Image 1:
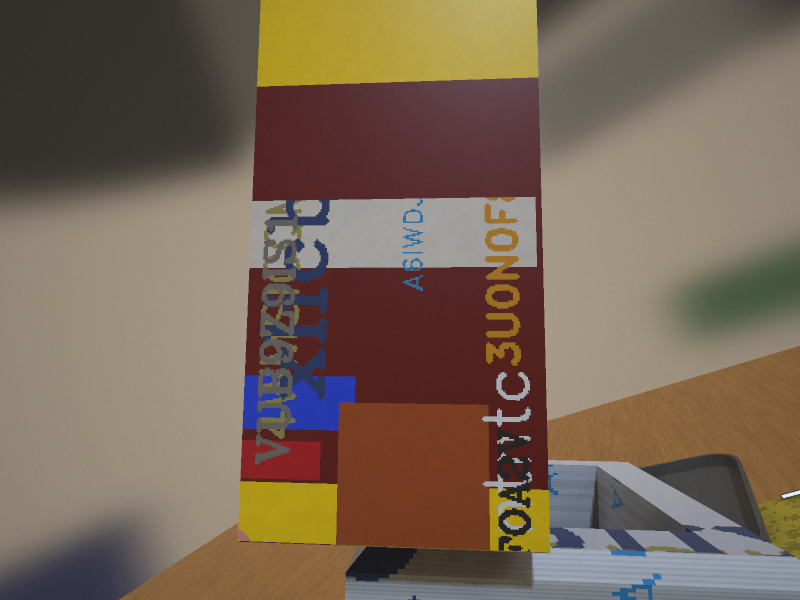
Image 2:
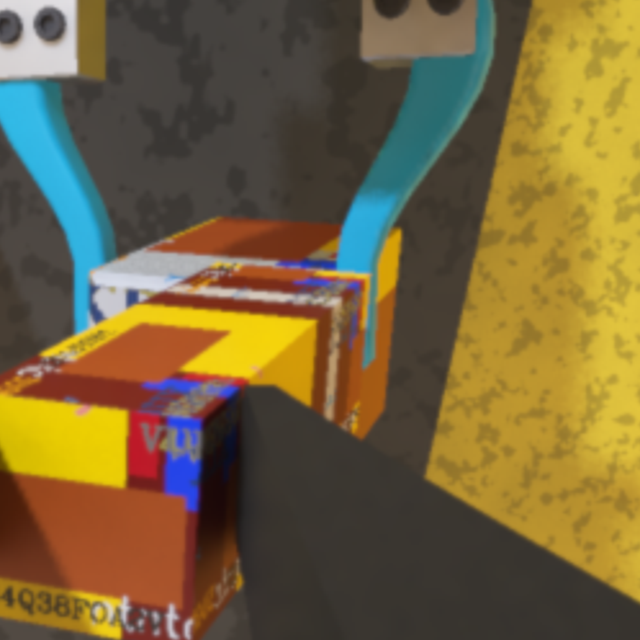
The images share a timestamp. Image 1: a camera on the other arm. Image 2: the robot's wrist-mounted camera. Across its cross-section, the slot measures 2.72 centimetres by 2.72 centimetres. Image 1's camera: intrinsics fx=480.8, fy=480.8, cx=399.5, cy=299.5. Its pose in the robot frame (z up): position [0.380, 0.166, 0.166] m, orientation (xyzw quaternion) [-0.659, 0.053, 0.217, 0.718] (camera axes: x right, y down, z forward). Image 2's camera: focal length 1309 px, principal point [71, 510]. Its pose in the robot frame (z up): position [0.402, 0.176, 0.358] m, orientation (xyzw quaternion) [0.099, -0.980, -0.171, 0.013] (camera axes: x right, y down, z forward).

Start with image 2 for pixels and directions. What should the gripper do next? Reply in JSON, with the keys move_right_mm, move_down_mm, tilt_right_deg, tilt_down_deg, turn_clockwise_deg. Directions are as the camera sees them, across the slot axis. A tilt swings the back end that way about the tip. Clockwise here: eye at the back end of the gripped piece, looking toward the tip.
{"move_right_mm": -14.4, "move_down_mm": 11.9, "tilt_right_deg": 0, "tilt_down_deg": 0, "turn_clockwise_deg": 0}
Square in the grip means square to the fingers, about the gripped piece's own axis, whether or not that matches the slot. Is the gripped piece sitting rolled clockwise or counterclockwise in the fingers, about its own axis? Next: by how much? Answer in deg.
Clockwise, 1 deg
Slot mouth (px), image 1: [521, 488]
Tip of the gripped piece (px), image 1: [401, 500]
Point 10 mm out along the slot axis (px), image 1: [519, 406]
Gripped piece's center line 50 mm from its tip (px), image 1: [404, 43]
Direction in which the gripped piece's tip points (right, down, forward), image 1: [-0.01, 0.99, -0.11]
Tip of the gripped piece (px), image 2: [287, 344]
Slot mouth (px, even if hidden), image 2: [200, 406]
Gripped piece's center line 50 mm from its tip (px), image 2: [193, 425]
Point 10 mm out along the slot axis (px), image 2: [182, 421]
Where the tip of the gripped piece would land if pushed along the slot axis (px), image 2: [289, 342]
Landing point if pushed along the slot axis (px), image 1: [401, 517]
